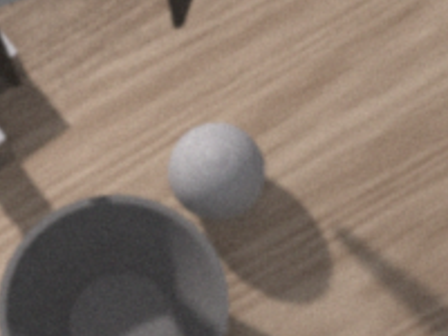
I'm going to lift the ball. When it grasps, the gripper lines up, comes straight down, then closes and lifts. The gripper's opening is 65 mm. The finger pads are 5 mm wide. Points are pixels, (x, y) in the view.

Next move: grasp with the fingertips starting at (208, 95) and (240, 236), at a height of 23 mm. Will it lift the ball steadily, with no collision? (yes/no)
yes
